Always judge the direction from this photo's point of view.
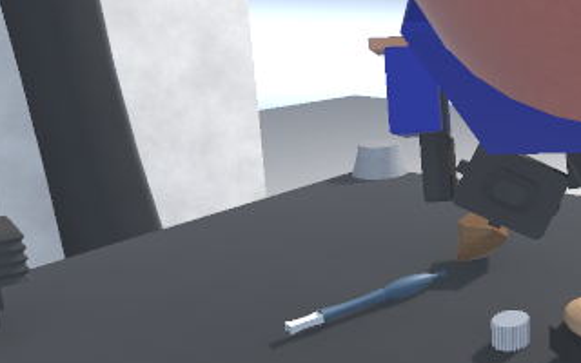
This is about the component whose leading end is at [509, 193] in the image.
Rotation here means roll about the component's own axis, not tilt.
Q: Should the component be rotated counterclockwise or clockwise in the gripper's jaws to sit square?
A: Counterclockwise
